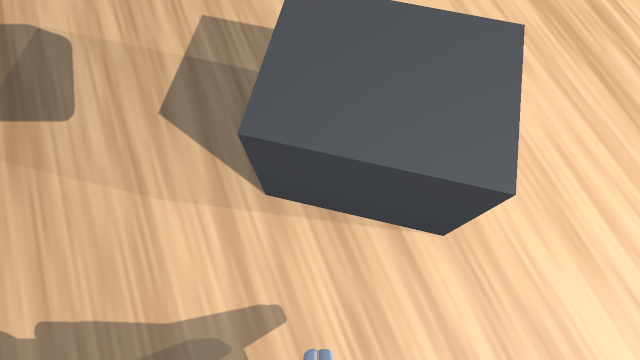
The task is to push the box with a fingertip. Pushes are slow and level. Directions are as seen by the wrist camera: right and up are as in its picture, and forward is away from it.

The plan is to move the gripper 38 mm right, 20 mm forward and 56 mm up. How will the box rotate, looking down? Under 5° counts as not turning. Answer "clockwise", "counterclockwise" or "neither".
counterclockwise
